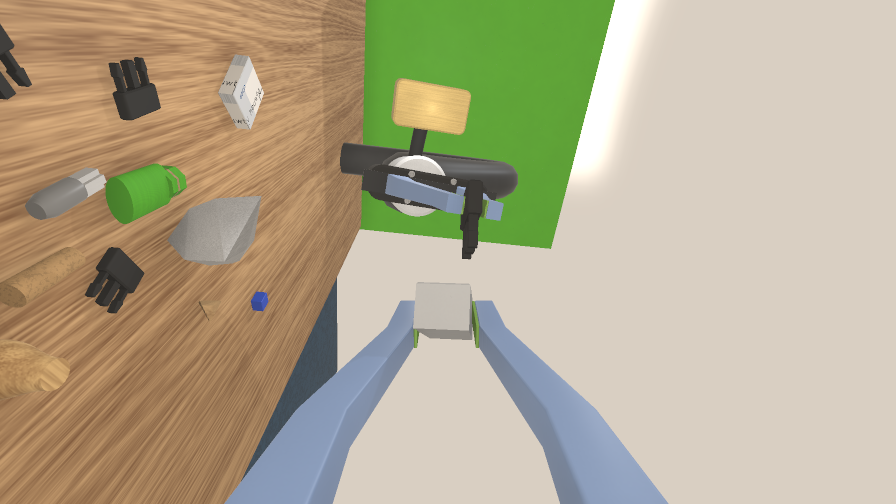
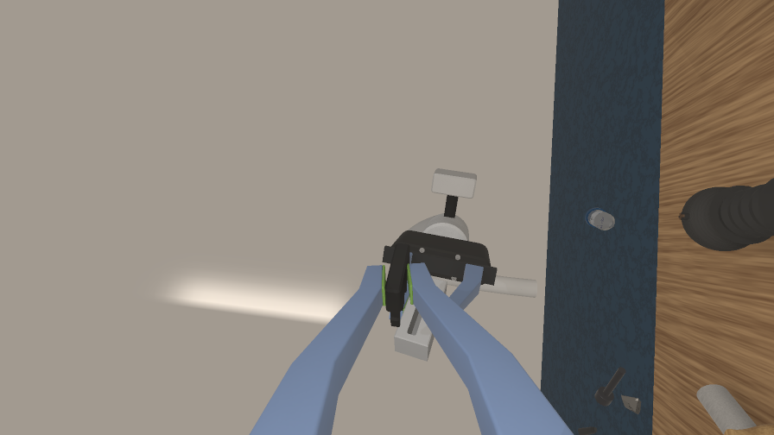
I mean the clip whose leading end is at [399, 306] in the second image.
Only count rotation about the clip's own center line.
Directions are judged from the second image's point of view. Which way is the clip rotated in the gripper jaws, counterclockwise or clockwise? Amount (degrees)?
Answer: 12° clockwise

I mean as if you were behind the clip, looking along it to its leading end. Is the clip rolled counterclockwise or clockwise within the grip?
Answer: Clockwise

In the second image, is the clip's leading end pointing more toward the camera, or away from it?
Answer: Away
